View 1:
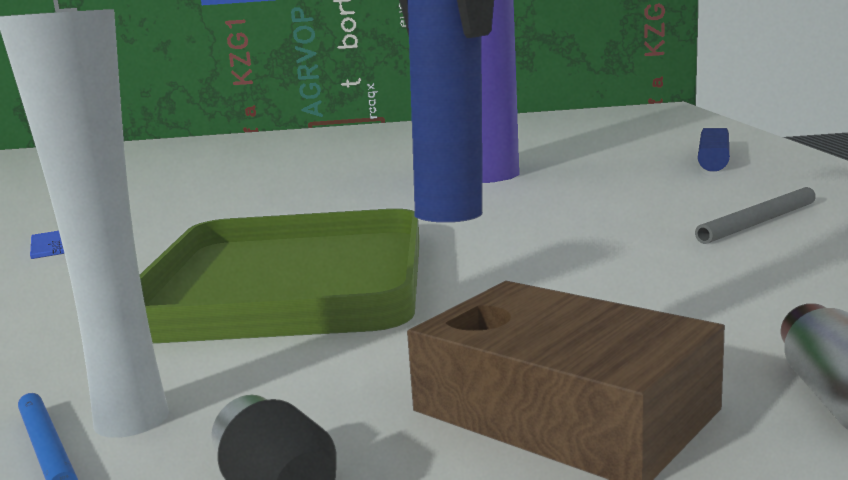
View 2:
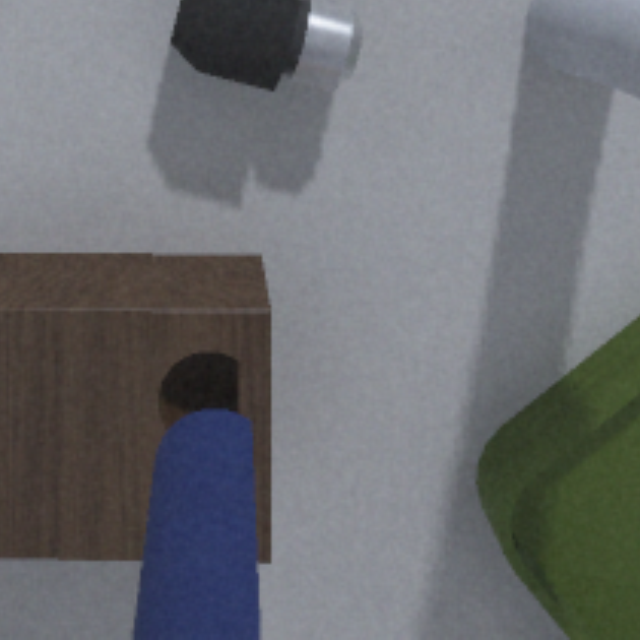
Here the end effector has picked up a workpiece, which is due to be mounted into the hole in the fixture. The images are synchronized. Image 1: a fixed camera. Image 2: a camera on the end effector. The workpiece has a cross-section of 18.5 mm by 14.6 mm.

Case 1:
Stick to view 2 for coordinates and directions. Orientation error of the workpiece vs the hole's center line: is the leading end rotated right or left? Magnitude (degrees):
1.9° right

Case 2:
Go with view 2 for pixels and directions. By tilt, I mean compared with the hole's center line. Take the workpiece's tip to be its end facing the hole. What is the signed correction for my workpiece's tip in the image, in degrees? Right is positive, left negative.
-1.9°

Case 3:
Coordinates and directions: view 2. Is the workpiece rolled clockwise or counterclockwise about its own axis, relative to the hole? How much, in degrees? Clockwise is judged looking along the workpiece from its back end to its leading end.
0.0°

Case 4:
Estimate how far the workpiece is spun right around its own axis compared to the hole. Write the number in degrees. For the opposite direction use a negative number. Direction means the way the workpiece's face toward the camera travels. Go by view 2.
0.0

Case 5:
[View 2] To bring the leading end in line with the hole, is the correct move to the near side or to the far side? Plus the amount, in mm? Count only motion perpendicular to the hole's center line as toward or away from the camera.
9 mm to the far side
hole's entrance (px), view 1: [477, 317]
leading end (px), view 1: [448, 213]
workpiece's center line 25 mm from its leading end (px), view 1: [446, 120]
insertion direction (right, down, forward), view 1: [0.07, 0.96, 0.28]
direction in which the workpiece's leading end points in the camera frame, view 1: [0.03, 0.96, 0.29]
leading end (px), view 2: [216, 470]
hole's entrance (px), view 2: [209, 402]
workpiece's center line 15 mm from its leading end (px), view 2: [214, 548]
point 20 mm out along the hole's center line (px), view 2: [210, 473]
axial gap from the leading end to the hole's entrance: 33 mm
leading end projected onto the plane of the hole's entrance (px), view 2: [212, 352]
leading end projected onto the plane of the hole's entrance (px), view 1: [455, 328]

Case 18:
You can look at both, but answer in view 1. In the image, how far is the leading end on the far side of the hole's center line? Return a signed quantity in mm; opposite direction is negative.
-7
